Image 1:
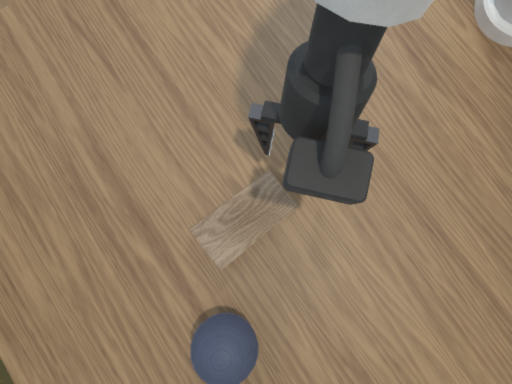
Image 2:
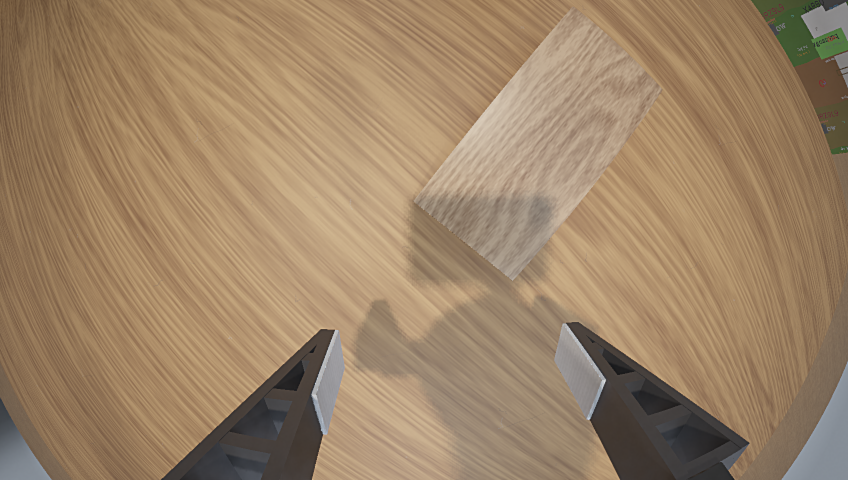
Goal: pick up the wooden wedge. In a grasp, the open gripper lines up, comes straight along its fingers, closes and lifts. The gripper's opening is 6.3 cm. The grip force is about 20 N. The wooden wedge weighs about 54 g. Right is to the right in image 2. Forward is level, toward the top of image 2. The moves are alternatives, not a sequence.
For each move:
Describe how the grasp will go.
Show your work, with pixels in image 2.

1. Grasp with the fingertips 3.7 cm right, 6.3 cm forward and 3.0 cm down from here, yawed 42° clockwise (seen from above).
Open fingertips: [481, 93] and [597, 207]
Their height above the table: 2.0 cm
Way in: clear.
Between the pads: nothing. They close 0.5 cm short of it.
Answer: The fingers miss it, and close on air.

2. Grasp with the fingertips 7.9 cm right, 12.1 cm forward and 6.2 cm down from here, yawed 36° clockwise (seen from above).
Open fingertips: [536, 31] and [626, 103]
Their height above the table: -1.2 cm
Way in: a finger hits the table at [633, 111].
Answer: A finger hits the table on the way in.

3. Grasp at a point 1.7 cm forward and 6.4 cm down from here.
Open fingertips: [370, 263] and [505, 261]
Their height above the table: -1.4 cm
Way in: a finger hits the wooden wedge at [528, 262].
Answer: A finger hits the wooden wedge on the way in.

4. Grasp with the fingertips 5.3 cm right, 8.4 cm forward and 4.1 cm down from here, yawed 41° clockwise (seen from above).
Open fingertips: [509, 63] and [613, 161]
Their height above the table: 0.9 cm
Way in: clear.
The fingers overlap it by 1.1 cm from their tips.
Width at the pads: 5.3 cm
Once gripped, the pads press on it head-on.
Weight: about 54 g
Center of mass: [562, 116]
The pads can hold that.
Answer: It's held firmly, and lifts cleanly.

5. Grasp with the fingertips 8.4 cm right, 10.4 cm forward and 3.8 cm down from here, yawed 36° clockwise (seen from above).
Open fingertips: [566, 36] and [663, 123]
Their height above the table: 1.2 cm
Way in: a finger hits the wooden wedge at [567, 35].
Answer: A finger hits the wooden wedge on the way in.
